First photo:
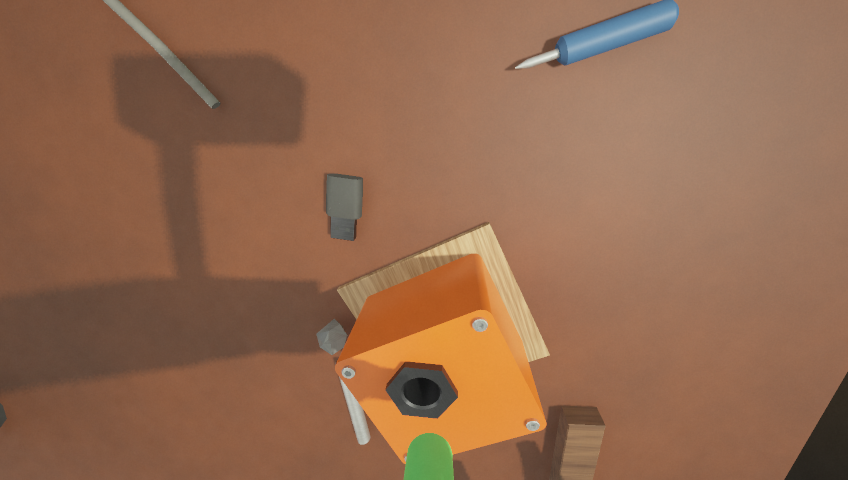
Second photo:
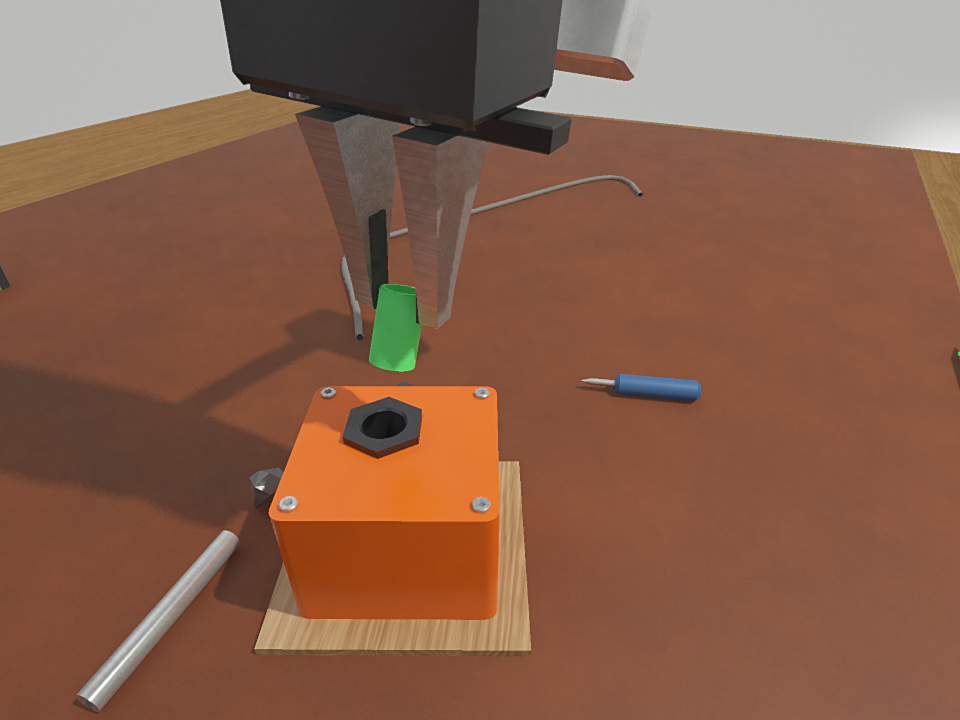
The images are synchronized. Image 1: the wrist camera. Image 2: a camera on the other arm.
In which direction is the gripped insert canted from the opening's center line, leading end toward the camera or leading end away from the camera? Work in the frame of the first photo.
away

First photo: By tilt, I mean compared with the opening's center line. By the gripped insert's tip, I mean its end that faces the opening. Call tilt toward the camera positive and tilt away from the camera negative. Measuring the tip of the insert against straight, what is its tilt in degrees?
-21°

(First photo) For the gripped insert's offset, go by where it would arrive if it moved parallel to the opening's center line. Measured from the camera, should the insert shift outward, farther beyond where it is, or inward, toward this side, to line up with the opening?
Outward

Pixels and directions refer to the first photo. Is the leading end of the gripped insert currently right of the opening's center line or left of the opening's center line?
right

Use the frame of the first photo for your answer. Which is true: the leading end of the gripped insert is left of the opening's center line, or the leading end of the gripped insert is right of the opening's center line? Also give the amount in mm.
right, 5 mm

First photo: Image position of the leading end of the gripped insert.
[429, 455]

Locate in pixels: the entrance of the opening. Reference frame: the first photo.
[421, 393]

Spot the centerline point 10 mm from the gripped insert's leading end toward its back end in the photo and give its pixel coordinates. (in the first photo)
[428, 479]

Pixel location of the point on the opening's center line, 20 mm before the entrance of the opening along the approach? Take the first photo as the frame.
[415, 442]

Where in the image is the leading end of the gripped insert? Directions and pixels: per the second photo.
[391, 363]

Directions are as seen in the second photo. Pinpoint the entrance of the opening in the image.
[383, 422]

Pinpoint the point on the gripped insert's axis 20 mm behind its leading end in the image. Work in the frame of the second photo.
[401, 302]

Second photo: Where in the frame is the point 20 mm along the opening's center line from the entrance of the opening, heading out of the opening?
[377, 375]

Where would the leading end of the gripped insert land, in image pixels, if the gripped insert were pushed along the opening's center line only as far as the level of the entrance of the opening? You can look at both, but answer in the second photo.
[398, 424]

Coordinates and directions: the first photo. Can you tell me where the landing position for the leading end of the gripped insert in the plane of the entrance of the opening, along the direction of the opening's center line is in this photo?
[434, 391]

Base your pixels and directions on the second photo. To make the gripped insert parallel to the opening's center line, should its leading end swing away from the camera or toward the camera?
away

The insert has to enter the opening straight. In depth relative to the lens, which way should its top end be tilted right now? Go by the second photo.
Toward the lens
